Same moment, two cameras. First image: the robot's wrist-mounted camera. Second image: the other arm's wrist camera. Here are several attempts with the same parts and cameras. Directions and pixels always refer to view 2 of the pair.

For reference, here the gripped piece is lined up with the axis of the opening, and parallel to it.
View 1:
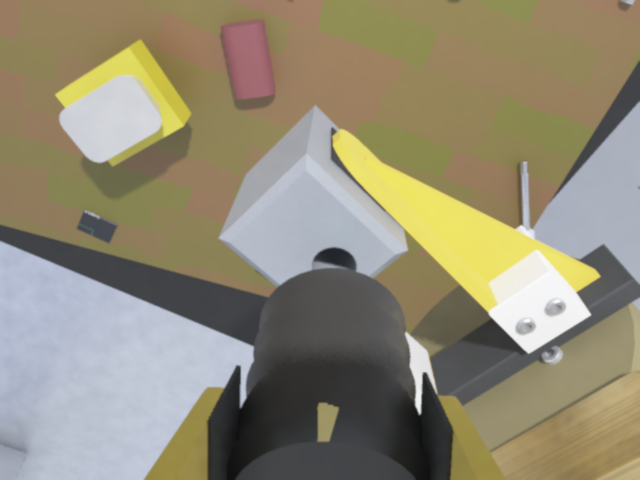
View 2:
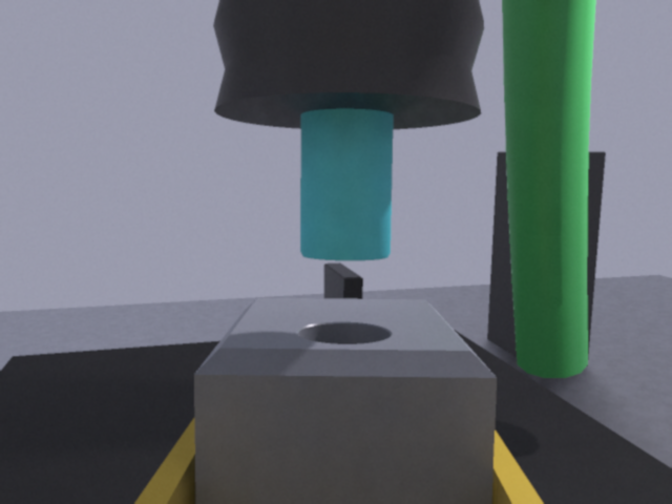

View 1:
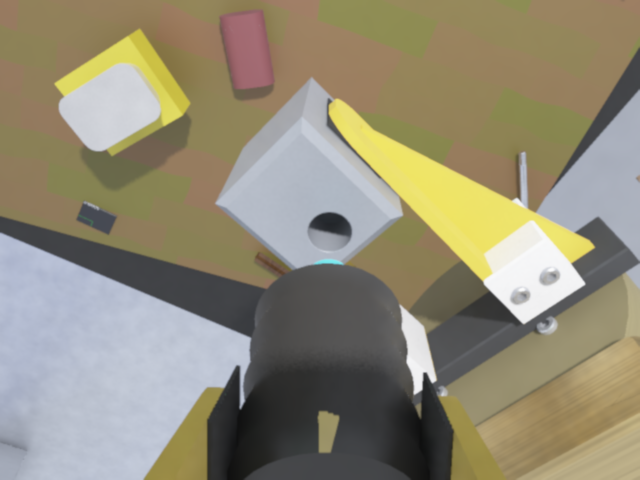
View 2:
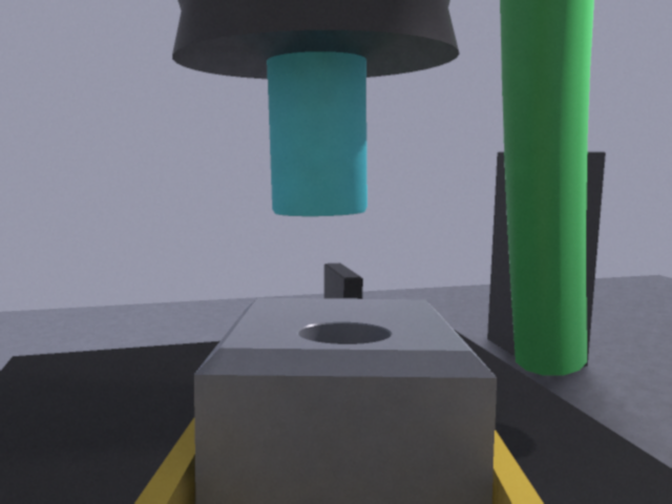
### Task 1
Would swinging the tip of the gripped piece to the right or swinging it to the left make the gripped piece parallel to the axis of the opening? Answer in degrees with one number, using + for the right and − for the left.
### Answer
-2
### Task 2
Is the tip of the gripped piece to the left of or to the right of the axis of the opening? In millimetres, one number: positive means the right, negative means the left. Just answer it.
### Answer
-2.5
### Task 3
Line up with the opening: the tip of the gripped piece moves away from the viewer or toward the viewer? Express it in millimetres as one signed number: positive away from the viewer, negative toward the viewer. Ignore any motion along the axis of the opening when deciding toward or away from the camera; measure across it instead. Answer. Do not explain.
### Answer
2.5
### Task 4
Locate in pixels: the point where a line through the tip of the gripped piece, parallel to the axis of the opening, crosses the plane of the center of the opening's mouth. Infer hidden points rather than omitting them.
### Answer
(318, 338)

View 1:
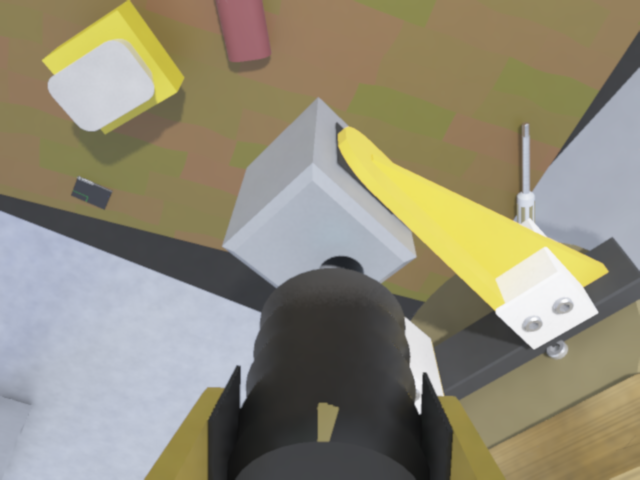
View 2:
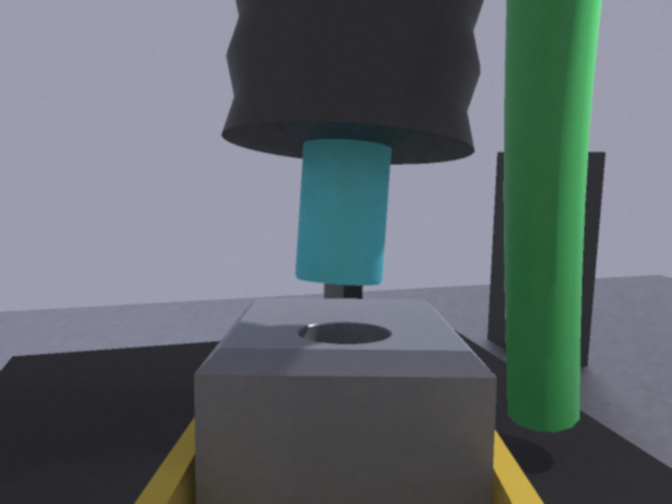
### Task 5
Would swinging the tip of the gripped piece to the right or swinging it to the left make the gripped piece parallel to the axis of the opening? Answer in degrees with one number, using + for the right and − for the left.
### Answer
3
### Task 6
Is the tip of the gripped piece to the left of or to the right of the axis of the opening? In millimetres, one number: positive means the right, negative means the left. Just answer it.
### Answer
-0.6
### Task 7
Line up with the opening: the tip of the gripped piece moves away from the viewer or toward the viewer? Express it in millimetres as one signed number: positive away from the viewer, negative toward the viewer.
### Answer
-1.5
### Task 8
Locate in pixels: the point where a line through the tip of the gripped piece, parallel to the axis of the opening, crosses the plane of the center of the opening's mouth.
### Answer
(337, 328)

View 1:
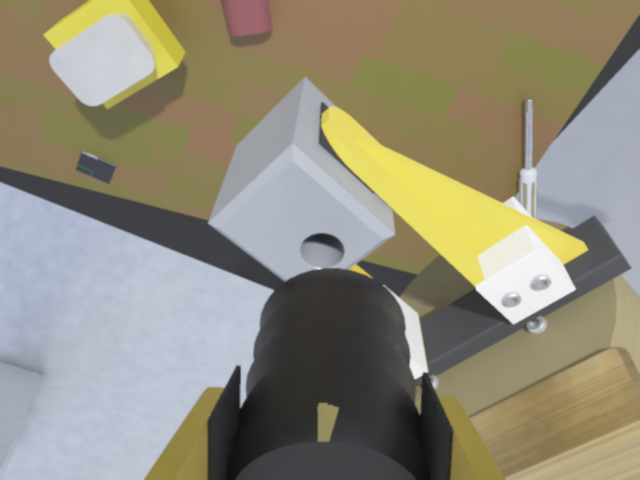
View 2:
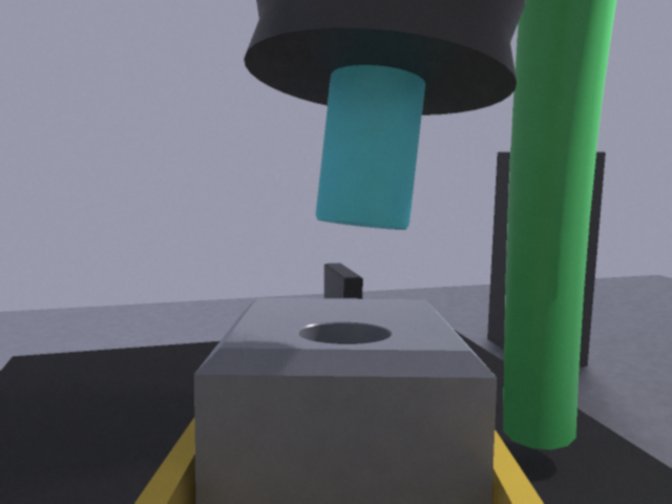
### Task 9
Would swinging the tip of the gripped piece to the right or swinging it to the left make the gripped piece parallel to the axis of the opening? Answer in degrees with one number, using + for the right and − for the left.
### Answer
6
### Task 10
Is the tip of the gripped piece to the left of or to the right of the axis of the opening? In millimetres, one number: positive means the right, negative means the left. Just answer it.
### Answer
1.5
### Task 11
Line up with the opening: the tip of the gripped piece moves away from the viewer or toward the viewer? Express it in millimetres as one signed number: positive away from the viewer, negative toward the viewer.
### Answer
2.1
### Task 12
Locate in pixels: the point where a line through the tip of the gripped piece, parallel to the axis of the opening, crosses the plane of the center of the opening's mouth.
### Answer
(359, 337)
